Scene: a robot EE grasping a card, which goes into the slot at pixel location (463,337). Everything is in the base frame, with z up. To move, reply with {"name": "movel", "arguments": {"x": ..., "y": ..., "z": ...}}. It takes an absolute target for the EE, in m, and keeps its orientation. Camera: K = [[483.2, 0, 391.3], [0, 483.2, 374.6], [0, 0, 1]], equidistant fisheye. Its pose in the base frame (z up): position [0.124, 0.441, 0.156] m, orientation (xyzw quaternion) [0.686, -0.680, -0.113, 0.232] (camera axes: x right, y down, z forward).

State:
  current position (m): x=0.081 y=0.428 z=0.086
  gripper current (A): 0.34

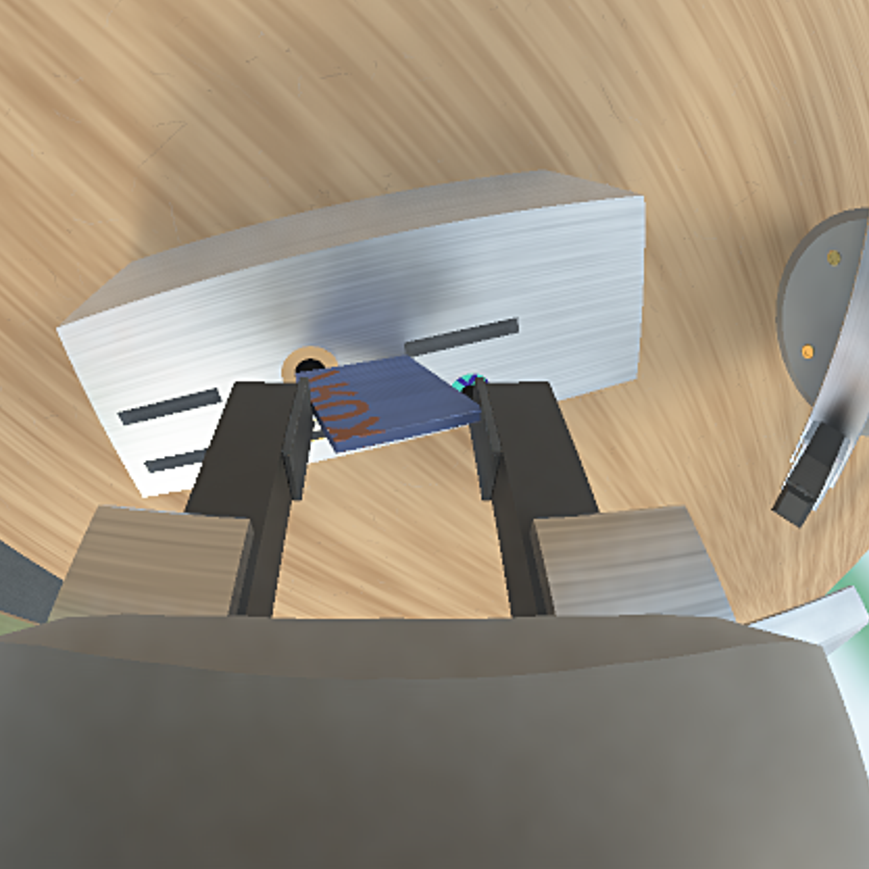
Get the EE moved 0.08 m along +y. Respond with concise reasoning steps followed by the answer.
Now at x=0.081 y=0.428 z=0.086
Move by x=0.000 y=0.080 z=0.000
x: 0.081 + 0.000 = 0.081
y: 0.428 + 0.080 = 0.508
z: 0.086 + 0.000 = 0.086
Final answer: {"name": "movel", "arguments": {"x": 0.081, "y": 0.508, "z": 0.086}}
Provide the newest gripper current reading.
0.34 A
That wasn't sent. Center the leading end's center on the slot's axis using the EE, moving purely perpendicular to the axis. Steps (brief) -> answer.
Now at x=0.081 y=0.428 z=0.086
Move by x=0.005 y=-0.024 z=0.000
x: 0.081 + 0.005 = 0.086
y: 0.428 - 0.024 = 0.404
z: 0.086 + 0.000 = 0.086
Final answer: {"name": "movel", "arguments": {"x": 0.086, "y": 0.404, "z": 0.086}}
